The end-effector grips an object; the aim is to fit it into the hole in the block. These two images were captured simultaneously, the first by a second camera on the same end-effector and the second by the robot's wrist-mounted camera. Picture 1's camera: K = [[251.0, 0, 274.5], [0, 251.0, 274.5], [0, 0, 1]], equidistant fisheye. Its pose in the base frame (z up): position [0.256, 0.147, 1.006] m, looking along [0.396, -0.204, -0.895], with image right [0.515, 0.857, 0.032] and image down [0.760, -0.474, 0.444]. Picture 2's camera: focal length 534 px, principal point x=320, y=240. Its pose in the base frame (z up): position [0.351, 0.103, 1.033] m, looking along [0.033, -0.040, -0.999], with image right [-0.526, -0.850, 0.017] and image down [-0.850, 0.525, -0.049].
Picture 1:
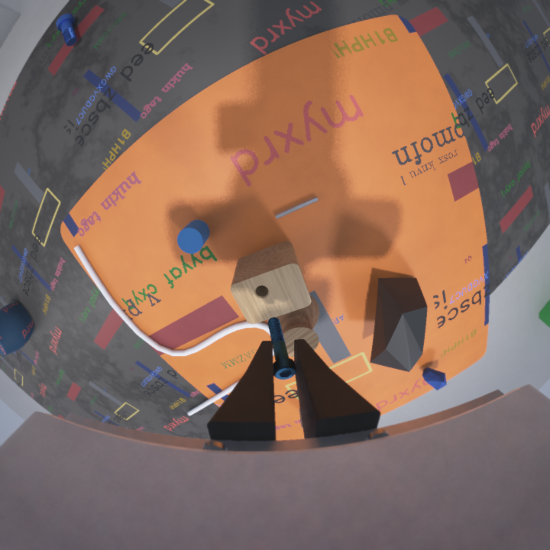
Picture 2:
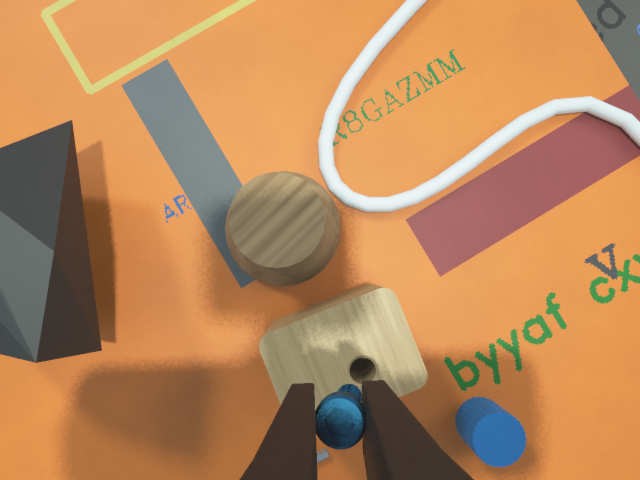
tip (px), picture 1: x=273, y=321
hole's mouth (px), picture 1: x=261, y=291
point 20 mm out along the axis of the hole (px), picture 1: x=261, y=311
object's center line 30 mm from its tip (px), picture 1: x=284, y=370
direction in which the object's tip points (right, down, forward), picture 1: [-0.15, -0.53, 0.84]
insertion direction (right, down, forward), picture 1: [-0.03, -0.44, 0.90]
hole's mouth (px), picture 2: x=363, y=371
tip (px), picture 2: x=349, y=396
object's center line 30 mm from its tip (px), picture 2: x=340, y=420
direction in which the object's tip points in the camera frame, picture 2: [0.11, 0.15, 0.98]
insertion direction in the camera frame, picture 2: [-0.02, 0.05, 1.00]
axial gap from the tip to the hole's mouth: 29.0 mm
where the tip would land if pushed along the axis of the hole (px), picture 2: x=341, y=371
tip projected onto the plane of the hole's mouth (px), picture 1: x=272, y=291
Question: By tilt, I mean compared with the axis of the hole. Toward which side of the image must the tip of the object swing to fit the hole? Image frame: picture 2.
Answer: Left
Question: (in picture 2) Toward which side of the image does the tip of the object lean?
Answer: Right
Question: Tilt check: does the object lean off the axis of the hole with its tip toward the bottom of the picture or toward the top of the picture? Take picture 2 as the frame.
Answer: down
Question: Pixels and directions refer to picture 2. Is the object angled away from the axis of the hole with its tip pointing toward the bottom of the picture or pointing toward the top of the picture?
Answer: down
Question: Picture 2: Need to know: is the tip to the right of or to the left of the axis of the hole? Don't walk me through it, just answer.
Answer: left
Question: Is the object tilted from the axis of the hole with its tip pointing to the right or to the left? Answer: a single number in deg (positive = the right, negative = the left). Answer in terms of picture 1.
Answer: -7
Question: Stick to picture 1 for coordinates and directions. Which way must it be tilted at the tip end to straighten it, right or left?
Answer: right
